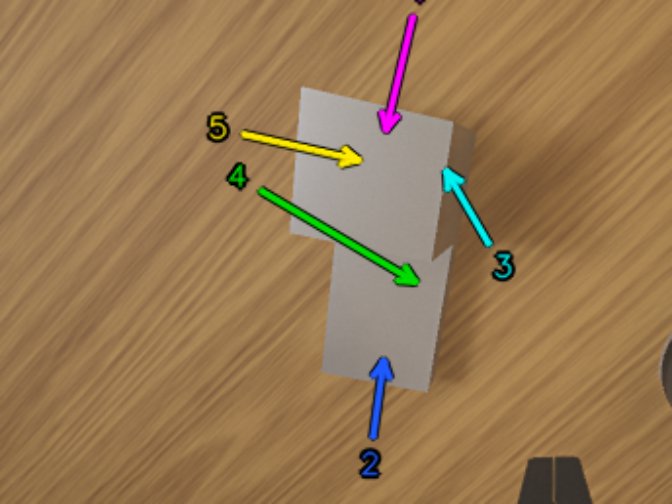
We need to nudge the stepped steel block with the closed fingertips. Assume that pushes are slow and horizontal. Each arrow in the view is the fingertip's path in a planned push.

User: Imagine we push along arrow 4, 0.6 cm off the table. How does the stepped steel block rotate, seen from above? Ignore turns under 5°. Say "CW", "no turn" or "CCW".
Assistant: CCW
